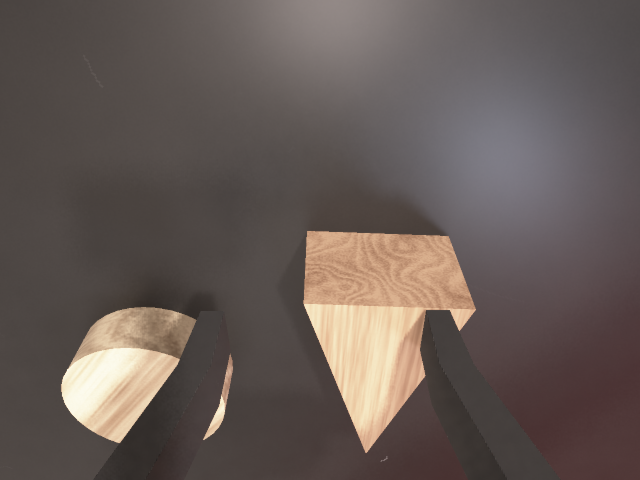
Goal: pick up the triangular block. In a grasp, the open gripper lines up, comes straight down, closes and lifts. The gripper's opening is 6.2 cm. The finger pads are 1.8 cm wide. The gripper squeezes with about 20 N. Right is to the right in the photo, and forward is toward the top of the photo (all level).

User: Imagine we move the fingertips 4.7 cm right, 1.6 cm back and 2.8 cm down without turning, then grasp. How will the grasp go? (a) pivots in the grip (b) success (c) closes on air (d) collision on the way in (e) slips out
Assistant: d

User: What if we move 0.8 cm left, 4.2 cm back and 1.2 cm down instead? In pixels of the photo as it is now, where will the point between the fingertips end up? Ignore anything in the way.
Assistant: (303, 388)

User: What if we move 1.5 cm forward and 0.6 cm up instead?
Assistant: (325, 308)

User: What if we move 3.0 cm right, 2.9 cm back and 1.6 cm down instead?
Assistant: (402, 354)

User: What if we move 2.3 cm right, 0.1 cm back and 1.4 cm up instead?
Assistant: (402, 368)
